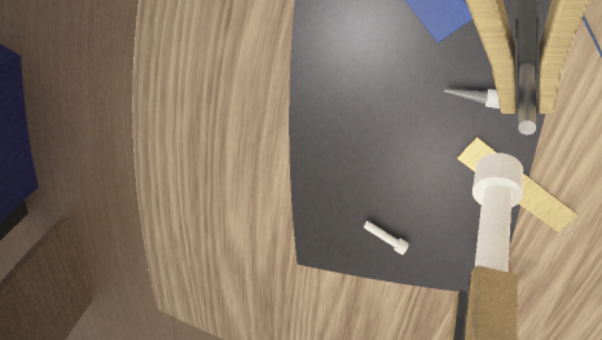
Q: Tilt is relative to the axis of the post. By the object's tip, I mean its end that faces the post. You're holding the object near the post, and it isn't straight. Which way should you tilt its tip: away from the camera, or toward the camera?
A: away
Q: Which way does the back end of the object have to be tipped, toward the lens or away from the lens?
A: Toward the lens
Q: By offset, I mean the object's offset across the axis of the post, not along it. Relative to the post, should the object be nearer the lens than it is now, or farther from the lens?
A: Nearer
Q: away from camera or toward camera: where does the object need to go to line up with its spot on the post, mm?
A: toward camera, 16.1 mm
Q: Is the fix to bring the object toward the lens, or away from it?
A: Toward the lens, 16.1 mm.
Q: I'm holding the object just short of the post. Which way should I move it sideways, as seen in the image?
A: Right.
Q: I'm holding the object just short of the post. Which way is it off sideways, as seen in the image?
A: Left.
